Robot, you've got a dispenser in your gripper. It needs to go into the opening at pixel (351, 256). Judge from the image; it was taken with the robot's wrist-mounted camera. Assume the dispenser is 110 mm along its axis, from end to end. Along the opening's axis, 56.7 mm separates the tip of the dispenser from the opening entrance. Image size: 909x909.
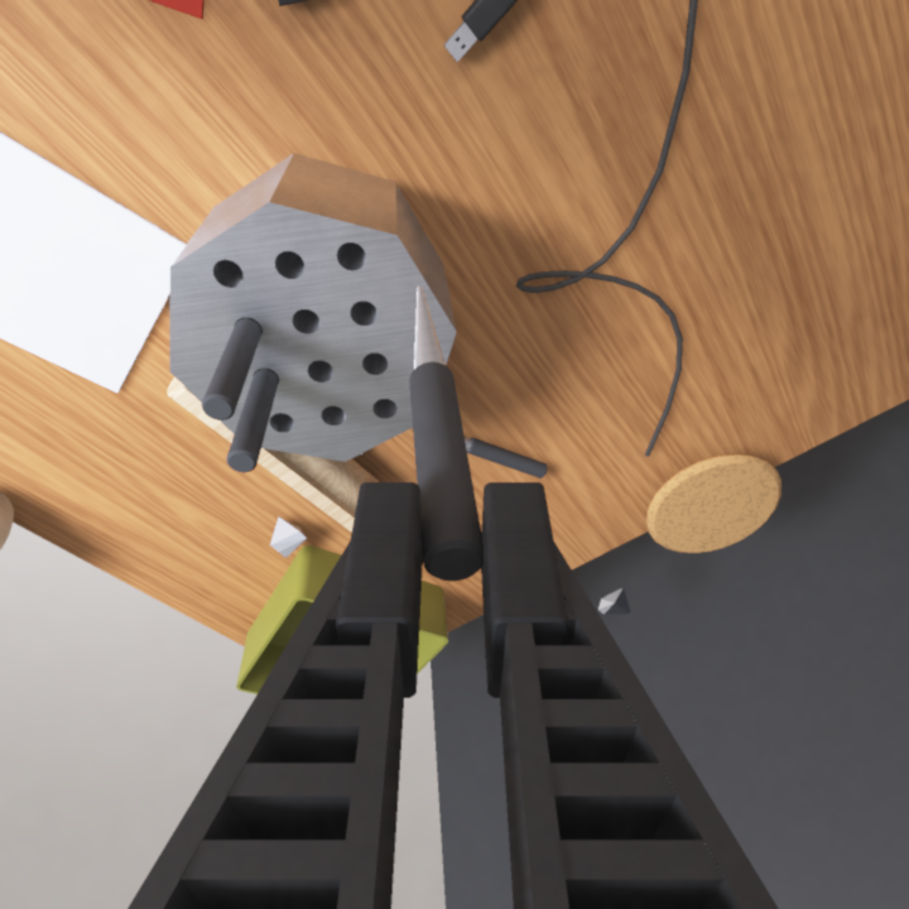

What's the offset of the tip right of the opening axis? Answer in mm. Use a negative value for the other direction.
24.0
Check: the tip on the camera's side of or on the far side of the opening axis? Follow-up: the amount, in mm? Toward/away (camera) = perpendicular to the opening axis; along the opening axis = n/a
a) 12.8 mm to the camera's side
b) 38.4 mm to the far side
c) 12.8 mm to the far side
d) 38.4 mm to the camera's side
a
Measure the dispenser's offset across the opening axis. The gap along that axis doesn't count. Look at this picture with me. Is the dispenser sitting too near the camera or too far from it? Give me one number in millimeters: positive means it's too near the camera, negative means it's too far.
+12.8 mm
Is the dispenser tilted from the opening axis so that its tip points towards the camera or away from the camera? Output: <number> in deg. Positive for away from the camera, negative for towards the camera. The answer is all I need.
-2
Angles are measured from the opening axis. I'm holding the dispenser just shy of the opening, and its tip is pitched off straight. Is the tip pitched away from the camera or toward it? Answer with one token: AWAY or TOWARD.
TOWARD
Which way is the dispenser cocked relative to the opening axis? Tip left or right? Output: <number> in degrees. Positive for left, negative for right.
1
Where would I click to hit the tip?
(419,288)
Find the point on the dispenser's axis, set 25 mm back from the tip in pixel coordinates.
(424,327)
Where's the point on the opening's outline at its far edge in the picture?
(351,270)
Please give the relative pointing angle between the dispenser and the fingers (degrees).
6
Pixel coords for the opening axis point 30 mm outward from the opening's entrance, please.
(347,287)
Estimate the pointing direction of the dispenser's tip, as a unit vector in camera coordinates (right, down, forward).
[-0.10, -0.65, 0.75]
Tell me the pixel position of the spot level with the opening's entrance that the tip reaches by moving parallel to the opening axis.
(413,227)
